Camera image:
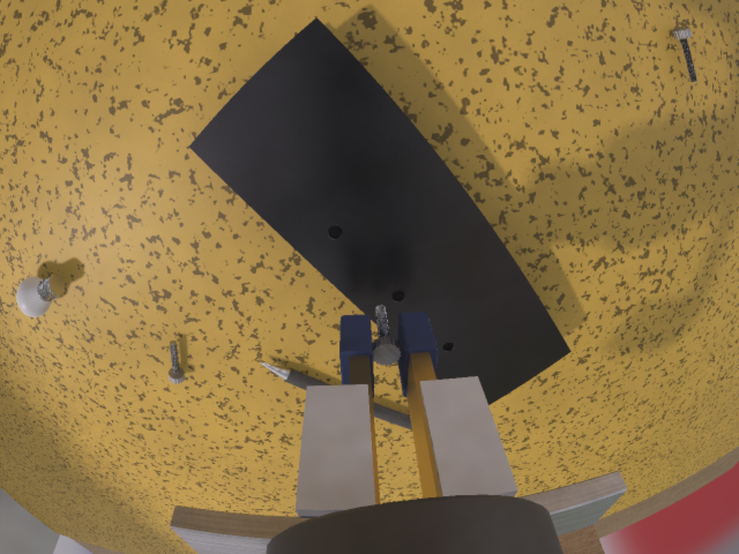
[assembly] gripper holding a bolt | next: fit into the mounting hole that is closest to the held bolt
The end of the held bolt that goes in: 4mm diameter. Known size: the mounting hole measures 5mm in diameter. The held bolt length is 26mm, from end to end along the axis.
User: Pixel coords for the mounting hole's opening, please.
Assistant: (398, 296)
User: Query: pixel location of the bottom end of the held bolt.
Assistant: (380, 308)
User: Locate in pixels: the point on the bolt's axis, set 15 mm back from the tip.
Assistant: (383, 333)
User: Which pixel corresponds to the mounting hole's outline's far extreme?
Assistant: (399, 301)
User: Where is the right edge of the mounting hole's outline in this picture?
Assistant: (404, 295)
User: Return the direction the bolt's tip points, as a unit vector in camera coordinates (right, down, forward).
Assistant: [-0.05, -0.49, 0.87]
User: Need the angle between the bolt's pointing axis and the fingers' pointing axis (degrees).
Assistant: 0
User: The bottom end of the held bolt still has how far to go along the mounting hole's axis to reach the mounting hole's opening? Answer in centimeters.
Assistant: 0.64 cm
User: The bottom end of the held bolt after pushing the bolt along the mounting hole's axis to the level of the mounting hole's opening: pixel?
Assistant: (379, 299)
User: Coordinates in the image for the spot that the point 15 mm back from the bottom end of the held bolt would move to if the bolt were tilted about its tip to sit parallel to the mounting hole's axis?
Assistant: (383, 333)
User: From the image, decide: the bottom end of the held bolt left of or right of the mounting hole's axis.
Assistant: left
